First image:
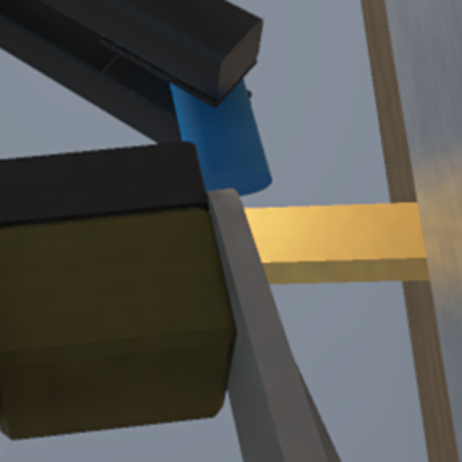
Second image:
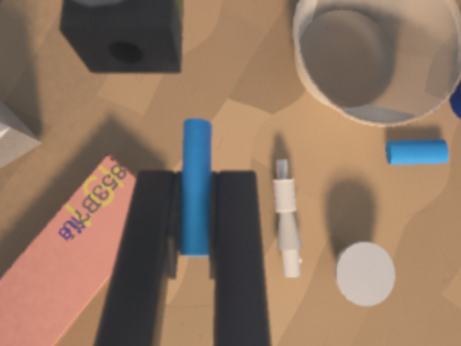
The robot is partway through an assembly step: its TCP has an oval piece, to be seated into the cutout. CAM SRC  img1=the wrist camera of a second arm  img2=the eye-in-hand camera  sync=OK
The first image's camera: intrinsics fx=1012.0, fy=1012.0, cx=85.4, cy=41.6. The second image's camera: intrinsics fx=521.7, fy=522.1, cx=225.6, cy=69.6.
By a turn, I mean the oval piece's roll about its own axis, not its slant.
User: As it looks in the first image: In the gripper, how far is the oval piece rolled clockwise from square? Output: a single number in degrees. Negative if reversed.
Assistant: +6

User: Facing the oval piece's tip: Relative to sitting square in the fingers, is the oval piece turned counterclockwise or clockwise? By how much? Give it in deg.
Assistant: 6 degrees clockwise

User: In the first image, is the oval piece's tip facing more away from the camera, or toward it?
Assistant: toward

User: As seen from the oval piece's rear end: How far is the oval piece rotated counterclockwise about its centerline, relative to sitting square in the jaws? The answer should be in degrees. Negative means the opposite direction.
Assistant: +6

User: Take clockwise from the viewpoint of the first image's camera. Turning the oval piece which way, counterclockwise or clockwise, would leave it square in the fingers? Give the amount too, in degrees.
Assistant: 6 degrees counterclockwise
